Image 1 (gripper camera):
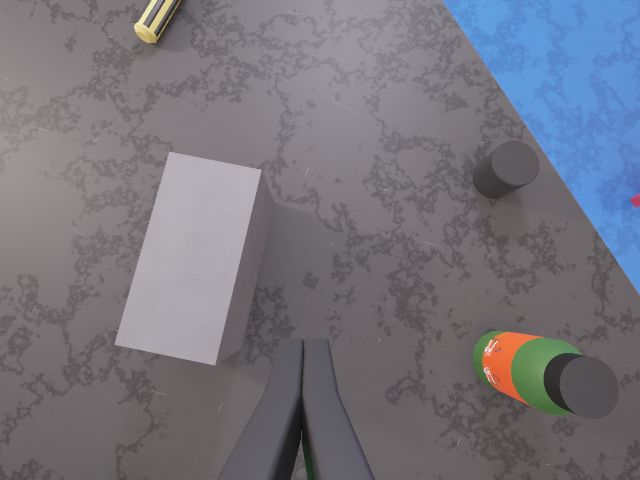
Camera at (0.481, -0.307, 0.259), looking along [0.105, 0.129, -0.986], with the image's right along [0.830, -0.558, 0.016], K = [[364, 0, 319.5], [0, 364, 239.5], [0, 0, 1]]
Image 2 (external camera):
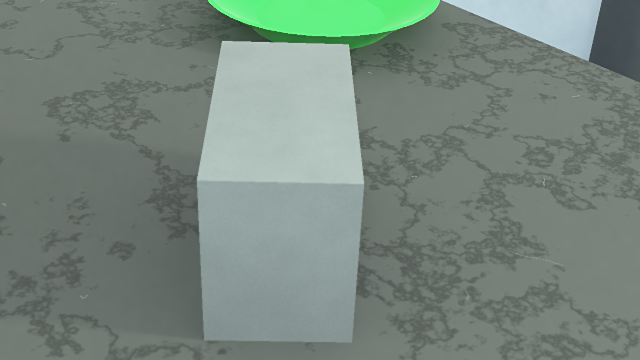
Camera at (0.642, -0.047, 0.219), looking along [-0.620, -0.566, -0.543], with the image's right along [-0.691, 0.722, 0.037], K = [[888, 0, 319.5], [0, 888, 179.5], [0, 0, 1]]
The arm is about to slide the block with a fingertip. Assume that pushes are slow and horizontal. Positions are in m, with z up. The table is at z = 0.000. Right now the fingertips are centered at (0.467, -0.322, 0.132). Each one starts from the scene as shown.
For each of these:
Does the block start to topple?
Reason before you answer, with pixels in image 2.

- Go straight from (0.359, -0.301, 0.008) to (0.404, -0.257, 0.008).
Center of mass: (282, 180)
Path: (328, 120) to (332, 191)
The push is 0.008 m up, and the edge of the base is 0.055 m past the center of mass.
Tipping takes table friction over about 6.9, and most tables have less.
Answer: No.

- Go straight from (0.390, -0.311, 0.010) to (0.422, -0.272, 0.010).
Center of mass: (282, 180)
Path: (270, 130) to (278, 190)
The push is 0.010 m up, and the edge of the base is 0.053 m past the center of mass.
Tipping takes table friction over about 5.3, and most tables have less.
Answer: No.
